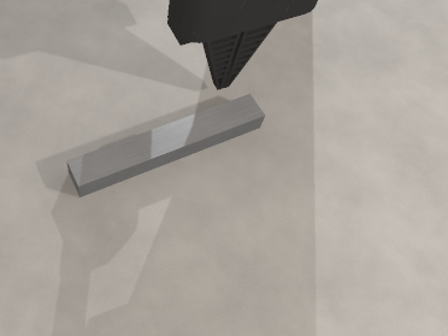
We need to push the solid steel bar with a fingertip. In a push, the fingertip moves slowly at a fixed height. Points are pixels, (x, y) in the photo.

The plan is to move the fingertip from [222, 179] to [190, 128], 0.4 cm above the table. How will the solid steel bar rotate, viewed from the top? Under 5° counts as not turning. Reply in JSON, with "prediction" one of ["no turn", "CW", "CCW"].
{"prediction": "CCW"}
